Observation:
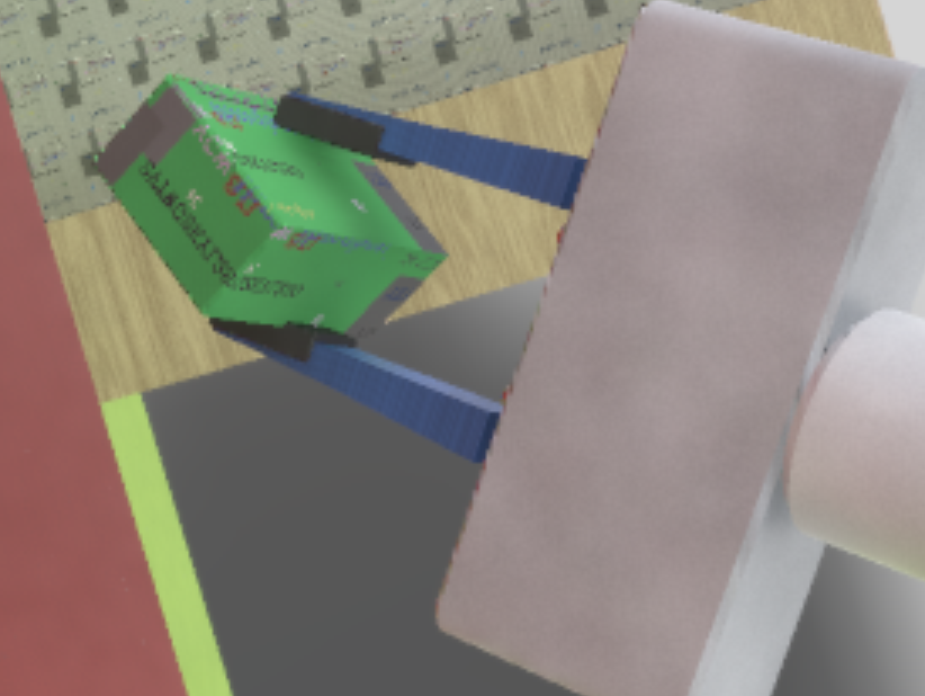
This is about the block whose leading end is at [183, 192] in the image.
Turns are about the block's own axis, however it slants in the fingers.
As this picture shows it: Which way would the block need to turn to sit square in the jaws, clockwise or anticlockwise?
Anticlockwise
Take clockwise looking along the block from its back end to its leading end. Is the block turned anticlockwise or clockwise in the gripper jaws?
Anticlockwise
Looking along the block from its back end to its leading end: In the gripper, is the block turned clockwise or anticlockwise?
Anticlockwise
